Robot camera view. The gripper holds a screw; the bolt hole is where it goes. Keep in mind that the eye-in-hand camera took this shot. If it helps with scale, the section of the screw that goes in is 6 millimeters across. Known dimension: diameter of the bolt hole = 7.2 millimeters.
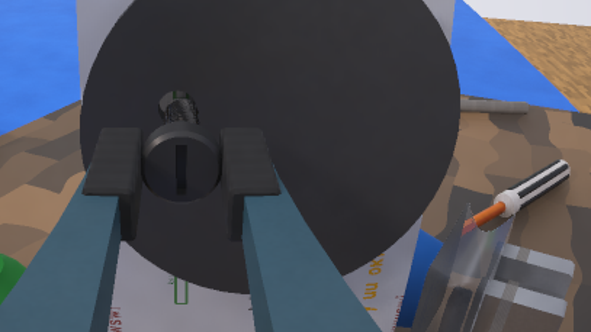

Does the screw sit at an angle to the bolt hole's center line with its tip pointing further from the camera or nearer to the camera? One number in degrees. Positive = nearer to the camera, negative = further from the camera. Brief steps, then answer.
Tip at (181, 113)
20 mm back along its center line: (181, 164)
If it were straight, that would be at (181, 166)
The difference has a component of 2.0 px nearer to the camera
At about 6.29 px/mm, that's 2.0 / 6.29 = 0.3 mm
Its tail end leans asin(0.3 / 20) = 1° that way, so its tip points further from the camera
Answer: -1
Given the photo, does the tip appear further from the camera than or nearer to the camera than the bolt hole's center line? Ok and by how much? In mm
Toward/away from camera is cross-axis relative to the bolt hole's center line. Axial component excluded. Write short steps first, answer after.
Tip at (181, 113), bolt hole at (177, 108)
Gap along the axis ≈ 8.6 mm
Pushed straight in, it lands at (181, 96)
Its miss has a component of 12.5 px nearer to the camera
Scale that way ≈ 4.97 px/mm
Offset = 12.5 / 4.97 = 2.5 mm
Answer: Nearer, 2.5 mm
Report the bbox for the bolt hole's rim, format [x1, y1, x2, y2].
[158, 91, 196, 126]
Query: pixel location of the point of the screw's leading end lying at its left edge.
(164, 113)
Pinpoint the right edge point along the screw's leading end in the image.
(198, 113)
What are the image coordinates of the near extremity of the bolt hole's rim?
(177, 90)
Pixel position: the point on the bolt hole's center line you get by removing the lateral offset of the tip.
(176, 126)
